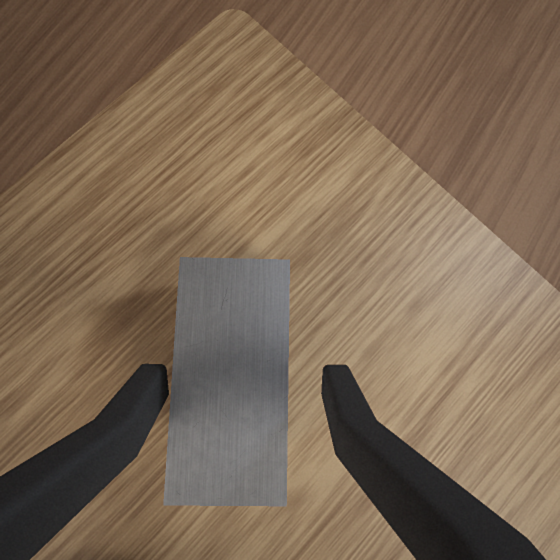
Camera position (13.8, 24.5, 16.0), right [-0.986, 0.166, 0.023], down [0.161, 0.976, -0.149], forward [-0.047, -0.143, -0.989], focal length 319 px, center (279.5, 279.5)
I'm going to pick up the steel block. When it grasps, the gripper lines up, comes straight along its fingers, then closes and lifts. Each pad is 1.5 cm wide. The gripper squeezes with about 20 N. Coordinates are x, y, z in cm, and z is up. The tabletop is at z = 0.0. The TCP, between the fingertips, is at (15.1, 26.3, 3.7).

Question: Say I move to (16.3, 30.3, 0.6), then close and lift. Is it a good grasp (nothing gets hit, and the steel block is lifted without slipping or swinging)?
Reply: No.

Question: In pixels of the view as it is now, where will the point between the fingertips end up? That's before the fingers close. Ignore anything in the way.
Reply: (238, 466)

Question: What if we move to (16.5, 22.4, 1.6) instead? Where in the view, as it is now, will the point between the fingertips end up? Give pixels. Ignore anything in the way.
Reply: (206, 290)

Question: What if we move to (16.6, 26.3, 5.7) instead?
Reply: (191, 401)
